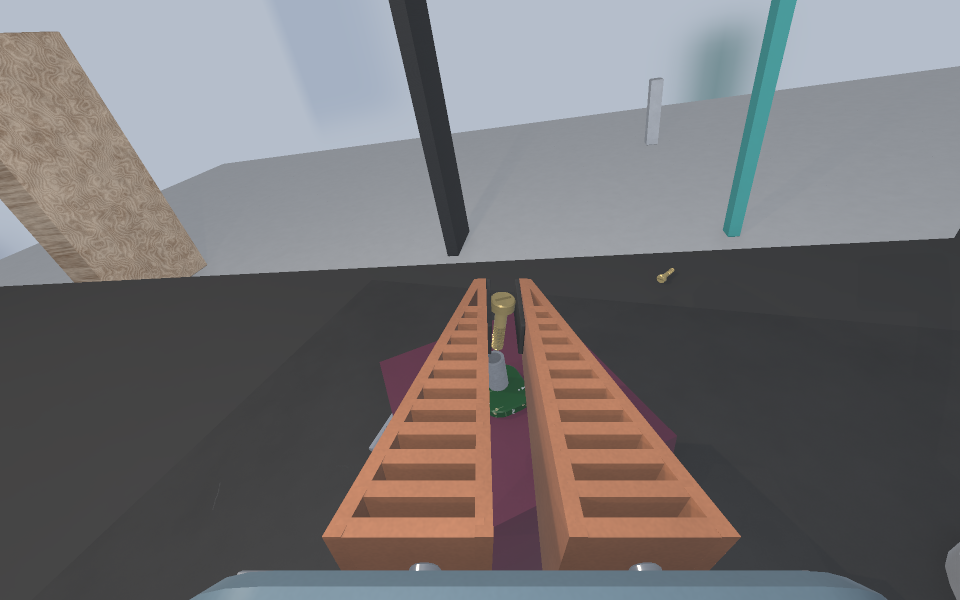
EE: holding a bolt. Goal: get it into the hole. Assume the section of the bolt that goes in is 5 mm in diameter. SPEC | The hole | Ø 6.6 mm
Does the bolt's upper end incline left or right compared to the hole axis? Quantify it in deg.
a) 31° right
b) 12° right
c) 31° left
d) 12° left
b
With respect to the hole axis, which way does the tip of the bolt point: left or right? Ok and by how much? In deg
Left, 12°
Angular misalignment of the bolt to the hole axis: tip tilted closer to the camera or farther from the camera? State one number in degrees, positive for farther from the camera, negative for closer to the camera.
5
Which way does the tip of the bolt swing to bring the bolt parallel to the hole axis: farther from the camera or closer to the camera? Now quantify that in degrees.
Closer, 5°
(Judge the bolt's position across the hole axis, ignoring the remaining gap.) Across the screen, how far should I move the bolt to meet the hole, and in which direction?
2.4 mm to the left
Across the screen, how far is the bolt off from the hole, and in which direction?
2.4 mm to the right
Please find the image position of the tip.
(497, 346)
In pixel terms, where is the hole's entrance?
(493, 357)
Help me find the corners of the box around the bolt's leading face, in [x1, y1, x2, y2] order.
[491, 342, 502, 350]
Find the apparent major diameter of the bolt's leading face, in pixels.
12 px
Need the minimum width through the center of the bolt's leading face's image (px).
8 px
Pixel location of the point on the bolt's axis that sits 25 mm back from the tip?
(503, 298)
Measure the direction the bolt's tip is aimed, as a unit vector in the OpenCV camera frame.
[-0.06, 0.78, 0.62]
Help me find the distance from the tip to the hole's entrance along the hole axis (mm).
6.1 mm
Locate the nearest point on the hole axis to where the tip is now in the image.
(491, 347)
